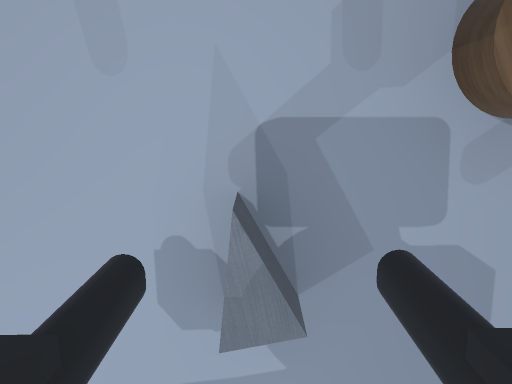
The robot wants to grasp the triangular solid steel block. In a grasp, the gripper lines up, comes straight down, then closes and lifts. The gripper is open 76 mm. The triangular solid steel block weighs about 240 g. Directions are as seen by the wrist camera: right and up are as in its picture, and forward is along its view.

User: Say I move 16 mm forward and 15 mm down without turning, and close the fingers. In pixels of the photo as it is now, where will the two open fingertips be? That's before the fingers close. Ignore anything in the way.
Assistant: (158, 307) and (362, 304)

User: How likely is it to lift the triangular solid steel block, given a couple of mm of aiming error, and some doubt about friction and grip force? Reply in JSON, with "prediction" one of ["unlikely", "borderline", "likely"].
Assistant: {"prediction": "borderline"}
